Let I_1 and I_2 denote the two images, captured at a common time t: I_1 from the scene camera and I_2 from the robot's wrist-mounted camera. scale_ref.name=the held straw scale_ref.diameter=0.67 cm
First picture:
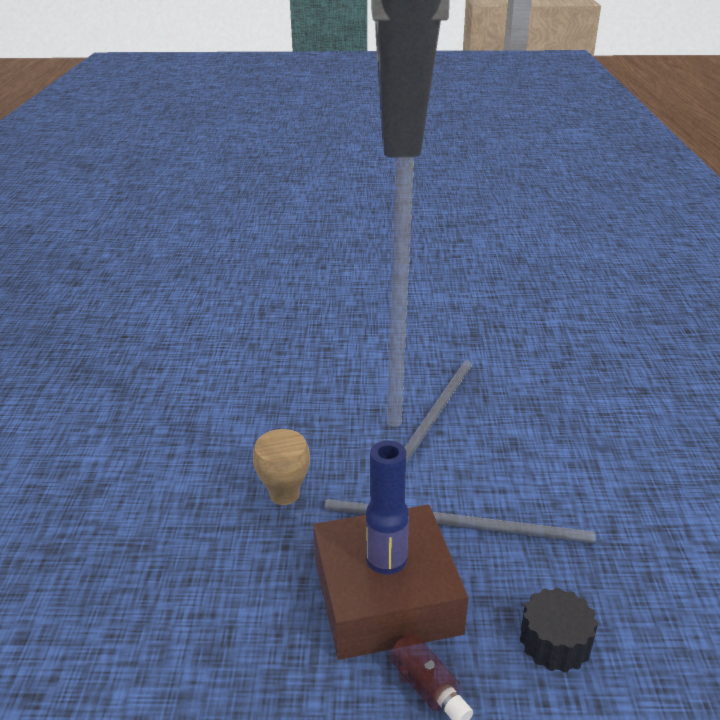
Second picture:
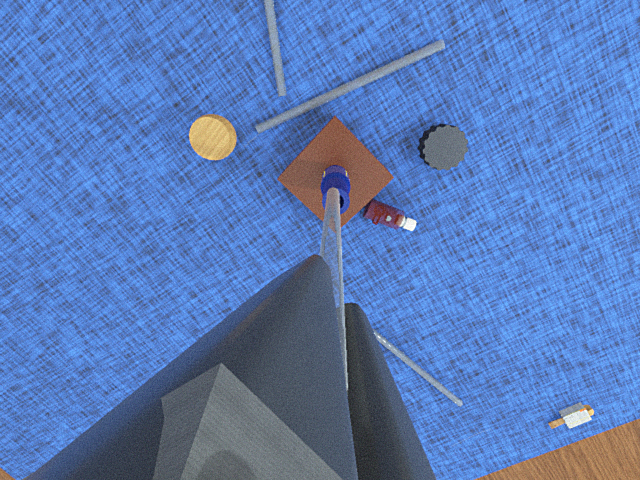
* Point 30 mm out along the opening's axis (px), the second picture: (336, 217)
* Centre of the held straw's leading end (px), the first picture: (394, 422)
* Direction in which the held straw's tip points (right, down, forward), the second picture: [0.04, -0.32, 0.95]
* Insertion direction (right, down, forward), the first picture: [0.01, 0.84, 0.55]
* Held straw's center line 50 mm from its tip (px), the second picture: (332, 217)
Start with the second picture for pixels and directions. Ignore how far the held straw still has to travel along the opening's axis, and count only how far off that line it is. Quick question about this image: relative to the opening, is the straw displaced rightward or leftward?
It's displaced leftward.
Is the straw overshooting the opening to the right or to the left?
left
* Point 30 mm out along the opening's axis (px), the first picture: (389, 397)
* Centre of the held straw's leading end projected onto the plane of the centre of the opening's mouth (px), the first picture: (393, 441)
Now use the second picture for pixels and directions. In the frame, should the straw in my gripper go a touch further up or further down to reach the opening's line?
down
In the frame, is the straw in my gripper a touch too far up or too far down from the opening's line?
up
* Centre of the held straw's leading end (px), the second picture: (333, 193)
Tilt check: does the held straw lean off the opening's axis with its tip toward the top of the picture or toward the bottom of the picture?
Down
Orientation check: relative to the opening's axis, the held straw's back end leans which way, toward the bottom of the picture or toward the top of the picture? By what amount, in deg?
Up, 3°
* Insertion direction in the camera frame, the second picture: [0.03, -0.36, 0.93]
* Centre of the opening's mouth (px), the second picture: (335, 201)
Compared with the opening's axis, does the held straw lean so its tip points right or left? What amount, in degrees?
0°
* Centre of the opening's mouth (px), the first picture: (388, 452)
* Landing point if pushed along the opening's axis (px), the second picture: (333, 189)
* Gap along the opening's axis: 11 mm
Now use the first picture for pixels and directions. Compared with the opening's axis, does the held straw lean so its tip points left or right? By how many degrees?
Left, 1°
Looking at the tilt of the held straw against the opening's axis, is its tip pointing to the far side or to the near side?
Near side
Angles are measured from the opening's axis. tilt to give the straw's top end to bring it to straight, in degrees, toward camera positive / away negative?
+3°
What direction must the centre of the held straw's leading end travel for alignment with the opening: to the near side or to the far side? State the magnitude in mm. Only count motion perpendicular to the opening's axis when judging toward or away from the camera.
Near side, 7 mm
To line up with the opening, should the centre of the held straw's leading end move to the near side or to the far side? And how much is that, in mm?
Near side, 7 mm
